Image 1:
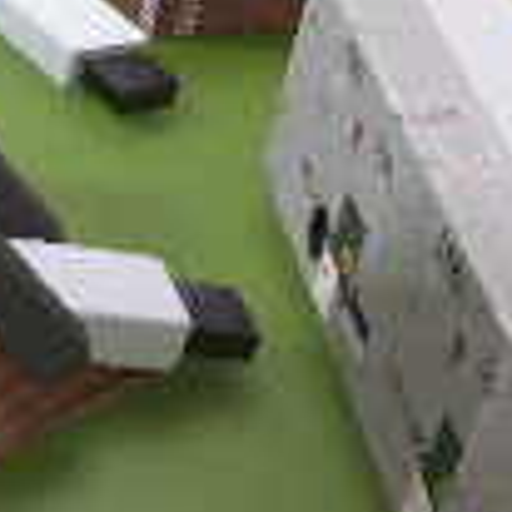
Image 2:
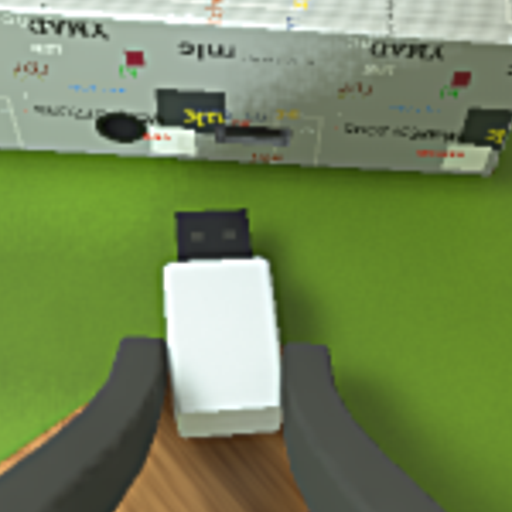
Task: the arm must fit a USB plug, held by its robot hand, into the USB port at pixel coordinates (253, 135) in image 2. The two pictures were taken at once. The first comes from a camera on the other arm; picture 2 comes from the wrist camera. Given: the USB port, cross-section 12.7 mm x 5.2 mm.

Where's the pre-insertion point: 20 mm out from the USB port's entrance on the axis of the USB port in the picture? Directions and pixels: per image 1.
[211, 310]

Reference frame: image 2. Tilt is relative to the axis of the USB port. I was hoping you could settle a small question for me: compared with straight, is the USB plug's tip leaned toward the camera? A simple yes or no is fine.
No

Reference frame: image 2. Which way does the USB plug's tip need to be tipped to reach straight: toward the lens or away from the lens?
Toward the lens, by 8.9°.

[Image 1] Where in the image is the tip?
[243, 324]

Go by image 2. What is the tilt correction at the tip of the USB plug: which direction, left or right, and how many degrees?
Right, 6.9°

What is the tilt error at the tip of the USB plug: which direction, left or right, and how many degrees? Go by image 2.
Left, 6.9°

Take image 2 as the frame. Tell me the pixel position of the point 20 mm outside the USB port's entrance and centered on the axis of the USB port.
[248, 238]

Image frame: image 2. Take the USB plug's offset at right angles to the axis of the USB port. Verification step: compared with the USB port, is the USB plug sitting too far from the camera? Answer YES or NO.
YES

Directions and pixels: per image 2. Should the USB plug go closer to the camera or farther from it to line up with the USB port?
Closer

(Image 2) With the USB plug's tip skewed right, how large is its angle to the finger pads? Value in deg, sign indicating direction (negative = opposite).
-7.0

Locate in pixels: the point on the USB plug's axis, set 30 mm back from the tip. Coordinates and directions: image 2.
[225, 369]

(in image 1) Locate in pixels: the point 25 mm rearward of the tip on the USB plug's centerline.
[80, 303]

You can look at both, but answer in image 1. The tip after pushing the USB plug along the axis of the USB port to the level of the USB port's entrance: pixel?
[330, 330]

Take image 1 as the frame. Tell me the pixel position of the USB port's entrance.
[352, 319]

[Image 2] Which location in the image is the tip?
[211, 218]

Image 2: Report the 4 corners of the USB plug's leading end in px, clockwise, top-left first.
[174, 211], [247, 207], [246, 225], [175, 228]

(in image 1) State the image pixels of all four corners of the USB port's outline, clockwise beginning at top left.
[347, 277], [369, 330], [358, 362], [337, 308]

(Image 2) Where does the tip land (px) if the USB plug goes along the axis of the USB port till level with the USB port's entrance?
[214, 155]

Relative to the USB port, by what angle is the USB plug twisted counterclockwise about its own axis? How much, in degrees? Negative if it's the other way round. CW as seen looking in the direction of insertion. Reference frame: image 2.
0.0

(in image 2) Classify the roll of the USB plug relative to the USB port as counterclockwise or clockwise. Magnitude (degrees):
0.0 deg

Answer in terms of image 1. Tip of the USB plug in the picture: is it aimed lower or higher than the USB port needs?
lower

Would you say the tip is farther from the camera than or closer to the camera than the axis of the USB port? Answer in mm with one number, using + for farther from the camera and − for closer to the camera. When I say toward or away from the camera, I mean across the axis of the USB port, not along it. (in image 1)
8.8
